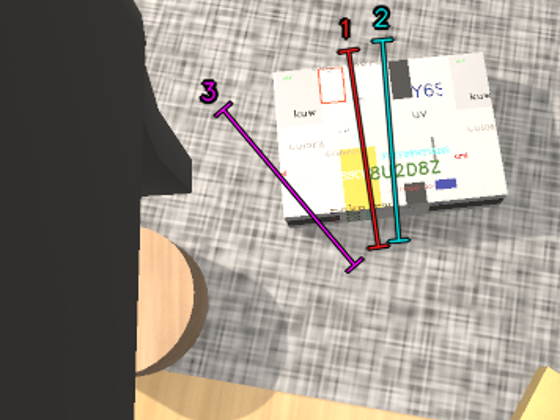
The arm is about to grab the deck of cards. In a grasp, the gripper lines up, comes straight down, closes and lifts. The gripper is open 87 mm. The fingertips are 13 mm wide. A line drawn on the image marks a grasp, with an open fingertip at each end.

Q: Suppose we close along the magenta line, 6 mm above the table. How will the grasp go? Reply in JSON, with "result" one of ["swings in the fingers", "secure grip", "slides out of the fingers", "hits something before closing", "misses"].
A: {"result": "slides out of the fingers"}
